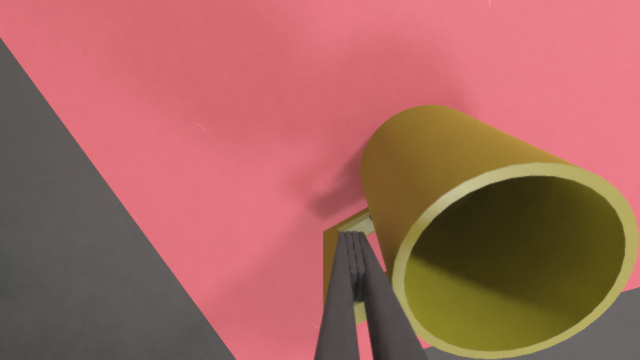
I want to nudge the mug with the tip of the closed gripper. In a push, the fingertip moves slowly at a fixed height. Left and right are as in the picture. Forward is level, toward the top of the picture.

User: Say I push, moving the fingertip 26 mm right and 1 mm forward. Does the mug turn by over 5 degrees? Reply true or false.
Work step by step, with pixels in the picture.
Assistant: The push goes from [350, 244] to [422, 243].
In the picture, it goes mostly right.
The center of mass is at [435, 206]. Projected to the push's height, it's at [463, 245].
The push's line passes through the center of mass.
Pushing right, through the center of mass, slides it with almost no turn.
Answer: false

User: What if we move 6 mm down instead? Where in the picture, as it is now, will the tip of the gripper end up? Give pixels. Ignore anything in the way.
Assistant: [349, 235]

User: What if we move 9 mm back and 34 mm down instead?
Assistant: [344, 219]
